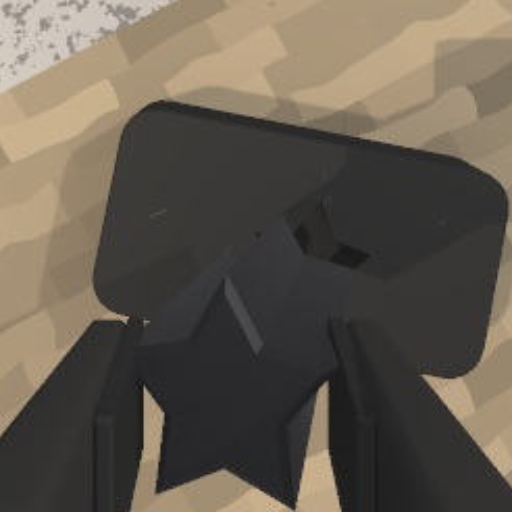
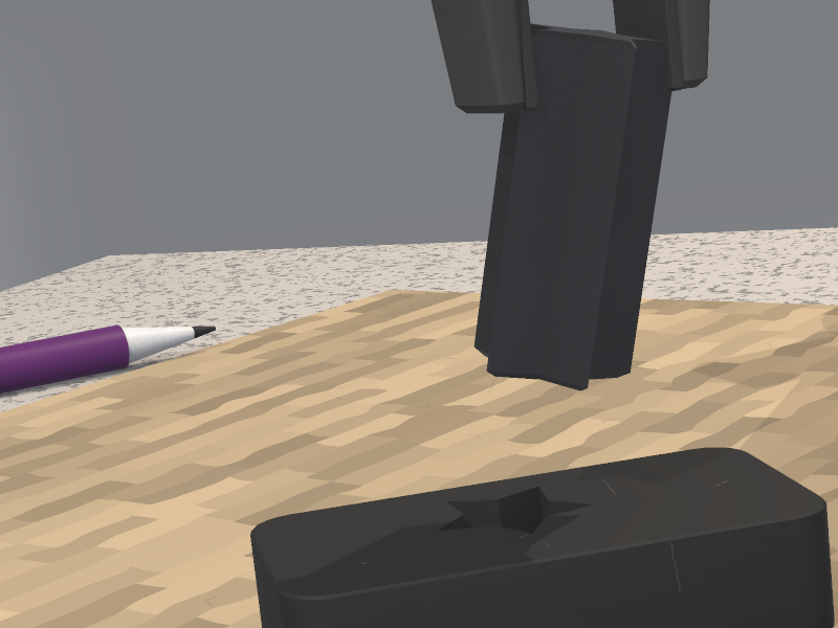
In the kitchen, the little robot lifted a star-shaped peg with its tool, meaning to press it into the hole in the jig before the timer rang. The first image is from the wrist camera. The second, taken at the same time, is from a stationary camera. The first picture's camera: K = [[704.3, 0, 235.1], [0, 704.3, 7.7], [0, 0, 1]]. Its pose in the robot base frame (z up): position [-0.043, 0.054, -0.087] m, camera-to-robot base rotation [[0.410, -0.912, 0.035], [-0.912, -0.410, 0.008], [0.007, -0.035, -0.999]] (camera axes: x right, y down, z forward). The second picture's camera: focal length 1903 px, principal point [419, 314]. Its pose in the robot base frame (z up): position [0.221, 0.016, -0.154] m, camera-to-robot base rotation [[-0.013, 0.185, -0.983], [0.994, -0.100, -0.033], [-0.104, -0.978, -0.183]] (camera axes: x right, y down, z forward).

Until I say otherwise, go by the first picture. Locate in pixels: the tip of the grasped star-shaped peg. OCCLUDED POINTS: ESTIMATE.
[281, 287]

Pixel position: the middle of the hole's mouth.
[308, 263]

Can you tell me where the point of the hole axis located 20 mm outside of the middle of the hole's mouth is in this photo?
[320, 297]

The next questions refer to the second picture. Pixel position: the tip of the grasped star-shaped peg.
[546, 371]

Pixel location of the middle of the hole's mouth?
[510, 510]

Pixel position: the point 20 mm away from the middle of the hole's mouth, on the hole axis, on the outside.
[498, 393]

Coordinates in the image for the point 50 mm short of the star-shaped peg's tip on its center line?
[588, 66]

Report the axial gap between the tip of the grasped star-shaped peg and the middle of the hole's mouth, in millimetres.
22.9 mm

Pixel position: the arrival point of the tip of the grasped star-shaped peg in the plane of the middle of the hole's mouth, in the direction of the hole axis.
[559, 505]

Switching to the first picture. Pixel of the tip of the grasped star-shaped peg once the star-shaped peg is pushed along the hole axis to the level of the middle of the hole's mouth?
[274, 250]

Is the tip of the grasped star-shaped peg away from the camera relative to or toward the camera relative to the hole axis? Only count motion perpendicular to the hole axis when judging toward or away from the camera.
Toward

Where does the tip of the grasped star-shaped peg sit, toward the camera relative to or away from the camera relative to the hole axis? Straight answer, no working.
Toward

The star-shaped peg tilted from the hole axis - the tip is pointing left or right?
Right

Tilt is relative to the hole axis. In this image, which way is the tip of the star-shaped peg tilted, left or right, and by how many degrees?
Right, 9 degrees

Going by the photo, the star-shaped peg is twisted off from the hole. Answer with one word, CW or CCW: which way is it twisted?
CCW

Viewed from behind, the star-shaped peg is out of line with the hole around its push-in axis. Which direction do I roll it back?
Clockwise

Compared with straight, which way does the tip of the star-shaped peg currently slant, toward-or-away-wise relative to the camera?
Away from the camera

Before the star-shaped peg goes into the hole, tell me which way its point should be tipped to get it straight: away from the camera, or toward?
Toward

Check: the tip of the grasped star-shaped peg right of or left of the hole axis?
Left

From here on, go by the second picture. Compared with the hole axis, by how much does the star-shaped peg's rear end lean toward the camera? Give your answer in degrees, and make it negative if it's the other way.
1

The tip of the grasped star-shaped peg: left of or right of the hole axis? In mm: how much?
Right, 8.2 mm
